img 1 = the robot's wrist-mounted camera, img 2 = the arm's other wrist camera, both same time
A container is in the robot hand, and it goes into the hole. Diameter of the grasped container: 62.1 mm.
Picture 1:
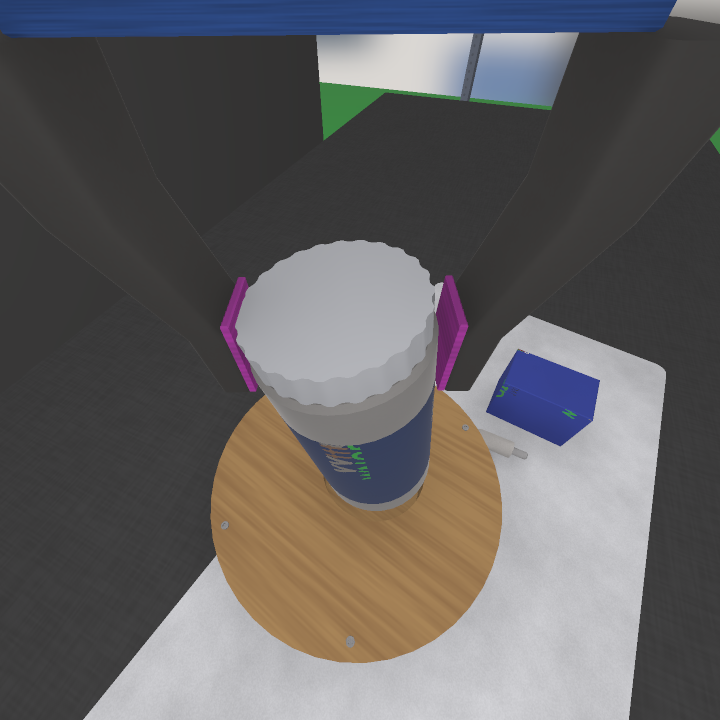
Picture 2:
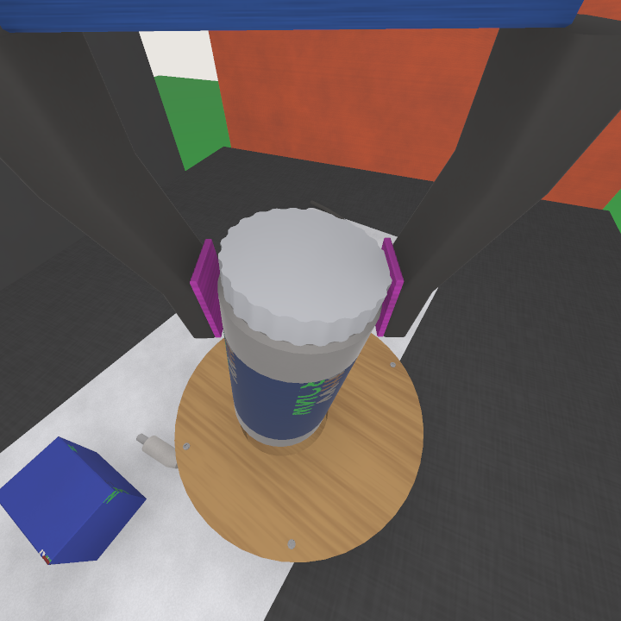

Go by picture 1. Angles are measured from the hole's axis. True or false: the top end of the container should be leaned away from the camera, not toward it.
True
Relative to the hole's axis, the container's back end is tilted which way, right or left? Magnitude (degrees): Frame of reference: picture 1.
left, 9°
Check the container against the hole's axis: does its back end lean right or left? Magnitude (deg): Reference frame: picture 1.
left, 9°
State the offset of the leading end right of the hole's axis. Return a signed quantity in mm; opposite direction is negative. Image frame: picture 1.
1
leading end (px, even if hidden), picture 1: (375, 456)
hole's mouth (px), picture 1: (373, 466)
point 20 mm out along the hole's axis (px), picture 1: (375, 454)
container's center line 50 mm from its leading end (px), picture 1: (364, 417)
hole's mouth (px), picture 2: (283, 407)
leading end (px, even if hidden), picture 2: (281, 398)
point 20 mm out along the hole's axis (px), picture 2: (281, 396)
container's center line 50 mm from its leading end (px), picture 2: (287, 362)
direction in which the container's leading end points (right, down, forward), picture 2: [-0.14, 0.63, 0.76]
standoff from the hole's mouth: 16 mm
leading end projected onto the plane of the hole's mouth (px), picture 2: (282, 407)
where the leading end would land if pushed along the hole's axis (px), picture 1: (374, 465)
